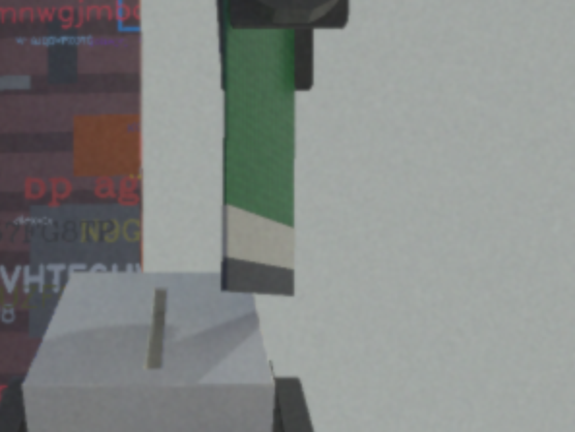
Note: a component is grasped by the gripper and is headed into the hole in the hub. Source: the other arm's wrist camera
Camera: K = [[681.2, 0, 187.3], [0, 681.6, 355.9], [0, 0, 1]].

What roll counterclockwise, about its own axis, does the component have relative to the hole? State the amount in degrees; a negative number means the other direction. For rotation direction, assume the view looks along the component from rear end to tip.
-27
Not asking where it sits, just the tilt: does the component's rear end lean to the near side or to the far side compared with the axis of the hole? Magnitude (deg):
24 degrees to the far side
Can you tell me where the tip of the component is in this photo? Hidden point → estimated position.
(262, 294)
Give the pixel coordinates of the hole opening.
(157, 323)
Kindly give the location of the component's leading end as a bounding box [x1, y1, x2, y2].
[221, 291, 293, 296]
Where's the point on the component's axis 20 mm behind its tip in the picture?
(263, 141)
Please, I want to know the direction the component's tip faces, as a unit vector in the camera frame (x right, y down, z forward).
[0.00, 1.00, 0.06]
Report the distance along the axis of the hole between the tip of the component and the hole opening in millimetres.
5 mm
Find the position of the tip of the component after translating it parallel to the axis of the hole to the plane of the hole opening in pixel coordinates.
(260, 325)
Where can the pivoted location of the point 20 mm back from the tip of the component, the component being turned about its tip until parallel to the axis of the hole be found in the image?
(270, 139)
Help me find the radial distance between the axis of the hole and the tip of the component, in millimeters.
14
